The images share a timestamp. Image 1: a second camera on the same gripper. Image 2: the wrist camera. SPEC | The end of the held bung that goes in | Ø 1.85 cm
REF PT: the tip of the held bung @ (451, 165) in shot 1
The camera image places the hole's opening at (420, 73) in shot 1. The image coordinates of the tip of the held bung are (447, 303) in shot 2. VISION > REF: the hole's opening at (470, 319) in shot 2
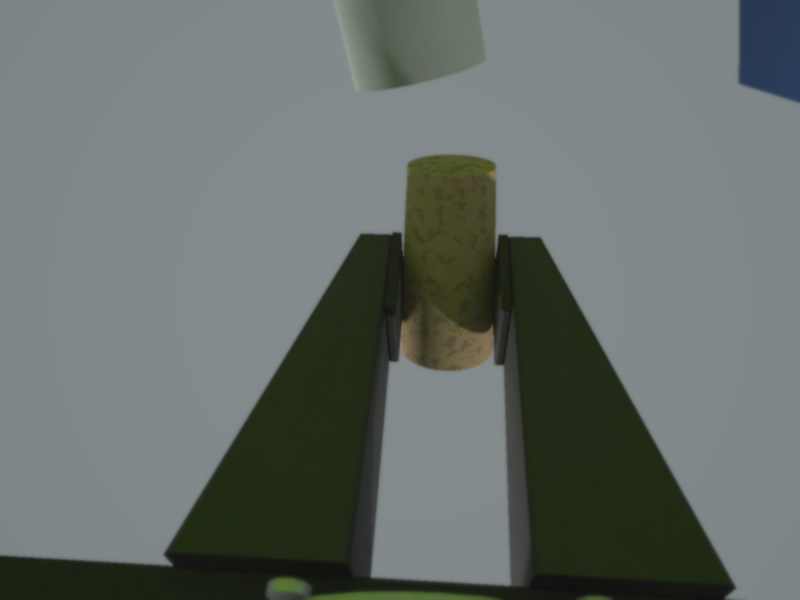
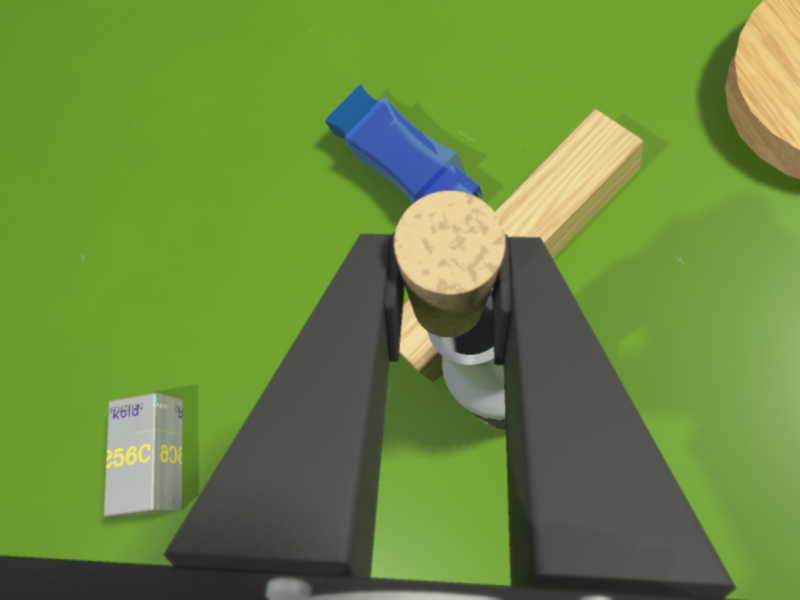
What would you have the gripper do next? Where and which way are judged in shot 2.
Tilt the held bung's back end 12 degrees left, pivoting on its tip. Shift the held bung 2.5 mm right and 0.6 mm up in the image. Then push it straight in.
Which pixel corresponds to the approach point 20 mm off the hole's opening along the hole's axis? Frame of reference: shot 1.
(441, 180)
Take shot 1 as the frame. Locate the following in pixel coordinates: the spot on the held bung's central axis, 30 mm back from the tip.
(447, 307)
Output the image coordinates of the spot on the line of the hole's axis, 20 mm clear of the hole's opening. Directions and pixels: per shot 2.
(455, 296)
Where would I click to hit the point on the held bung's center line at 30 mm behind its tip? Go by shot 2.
(449, 259)
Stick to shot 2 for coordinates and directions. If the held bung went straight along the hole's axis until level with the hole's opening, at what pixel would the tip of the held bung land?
(461, 322)
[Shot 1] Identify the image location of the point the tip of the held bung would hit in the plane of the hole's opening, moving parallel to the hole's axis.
(433, 70)
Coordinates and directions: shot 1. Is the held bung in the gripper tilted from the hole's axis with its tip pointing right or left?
right
